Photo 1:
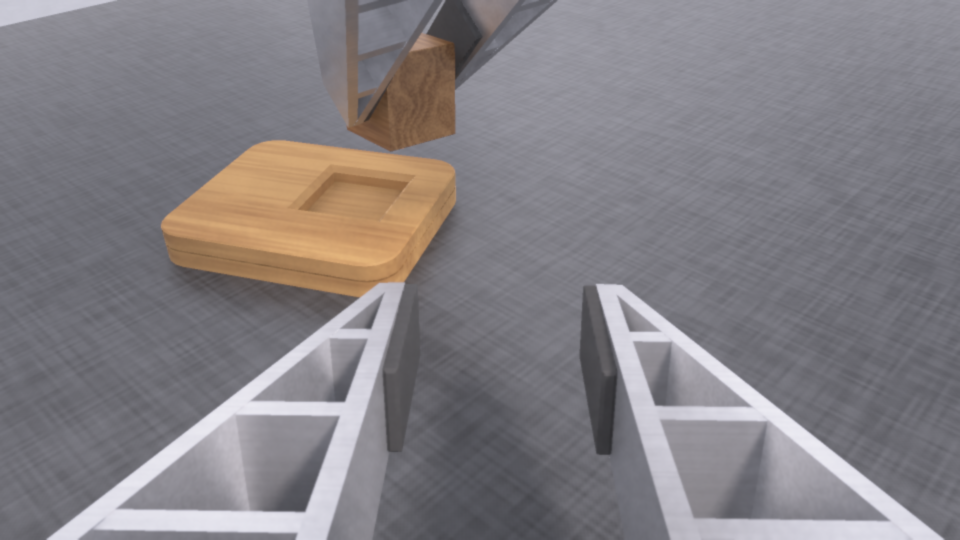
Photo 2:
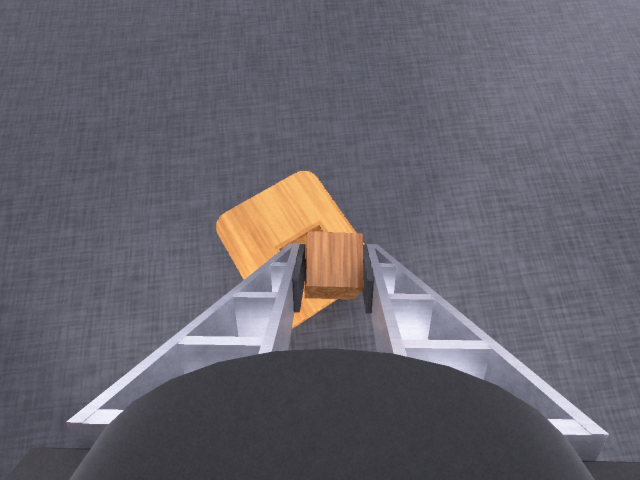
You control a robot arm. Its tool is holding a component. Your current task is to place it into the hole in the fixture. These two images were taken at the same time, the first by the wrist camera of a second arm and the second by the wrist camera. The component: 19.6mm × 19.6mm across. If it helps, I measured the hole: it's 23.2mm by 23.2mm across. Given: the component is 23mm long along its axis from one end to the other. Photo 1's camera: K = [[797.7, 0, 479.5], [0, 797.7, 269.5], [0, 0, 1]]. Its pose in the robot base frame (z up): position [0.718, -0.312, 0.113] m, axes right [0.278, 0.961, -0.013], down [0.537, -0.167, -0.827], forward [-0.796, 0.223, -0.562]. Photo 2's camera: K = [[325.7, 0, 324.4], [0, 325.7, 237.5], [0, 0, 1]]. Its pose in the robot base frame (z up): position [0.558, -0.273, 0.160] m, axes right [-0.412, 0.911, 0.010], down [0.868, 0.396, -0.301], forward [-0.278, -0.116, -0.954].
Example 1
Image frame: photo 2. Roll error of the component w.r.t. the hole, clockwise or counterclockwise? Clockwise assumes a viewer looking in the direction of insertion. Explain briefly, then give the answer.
Across its bottom, its midline runs from [305, 274] to [353, 275]
Matched to the hole, that would run from [308, 287] to [349, 262]
So it's rolled about 34° clockwise
=> Clockwise
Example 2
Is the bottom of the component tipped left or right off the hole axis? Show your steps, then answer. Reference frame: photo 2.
Bottom at [329, 274]
20 mm back along its center line: [334, 261]
If it were straight, that would be at [330, 263]
The difference has a component of 3.8 px right
At about 2.86 px/mm, that's 3.8 / 2.86 = 1.3 mm
Its back end leans asin(1.3 / 20) = 4° that way, so its bottom points left
=> Left
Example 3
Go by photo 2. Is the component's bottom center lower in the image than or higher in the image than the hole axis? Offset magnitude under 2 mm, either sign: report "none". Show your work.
Bottom at [329, 274], hole at [311, 255]
Gap along the axis ≈ 19.4 mm
Pushed straight in, it lands at [328, 282]
Its miss has a component of 27.5 px down in the image
Scale that way ≈ 2.09 px/mm
Offset = 27.5 / 2.09 = 13.2 mm
=> Lower
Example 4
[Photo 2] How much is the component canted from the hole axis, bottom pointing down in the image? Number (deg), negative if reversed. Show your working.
Bottom at [329, 274]
20 mm back along its center line: [334, 261]
If it were straight, that would be at [330, 263]
The difference has a component of 2.8 px up in the image
At about 2.79 px/mm, that's 2.8 / 2.79 = 1.0 mm
Its back end leans asin(1.0 / 20) = 3° that way, so its bottom points down in the image
=> 3
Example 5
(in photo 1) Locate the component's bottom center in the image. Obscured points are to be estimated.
[400, 132]
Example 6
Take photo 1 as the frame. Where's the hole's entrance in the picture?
[353, 191]
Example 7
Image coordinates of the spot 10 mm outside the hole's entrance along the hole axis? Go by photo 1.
[349, 157]
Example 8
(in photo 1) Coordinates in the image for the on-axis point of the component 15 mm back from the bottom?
[398, 73]
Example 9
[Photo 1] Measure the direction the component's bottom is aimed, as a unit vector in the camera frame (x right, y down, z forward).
[-0.01, 0.87, 0.49]
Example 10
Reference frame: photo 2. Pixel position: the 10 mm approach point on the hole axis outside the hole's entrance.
[311, 249]
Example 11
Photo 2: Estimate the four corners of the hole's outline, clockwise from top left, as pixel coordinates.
[278, 248], [319, 223], [345, 262], [303, 288]
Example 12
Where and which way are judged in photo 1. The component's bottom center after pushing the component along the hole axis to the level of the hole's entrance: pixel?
[405, 199]
